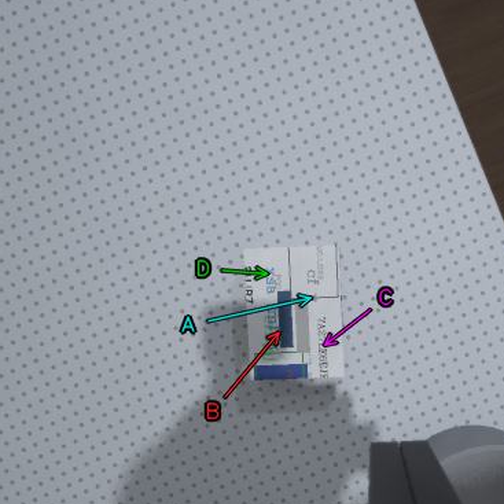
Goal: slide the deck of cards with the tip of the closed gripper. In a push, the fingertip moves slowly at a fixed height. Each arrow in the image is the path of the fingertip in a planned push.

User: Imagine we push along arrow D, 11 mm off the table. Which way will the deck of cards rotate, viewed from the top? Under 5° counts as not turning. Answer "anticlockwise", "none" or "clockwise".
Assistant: clockwise
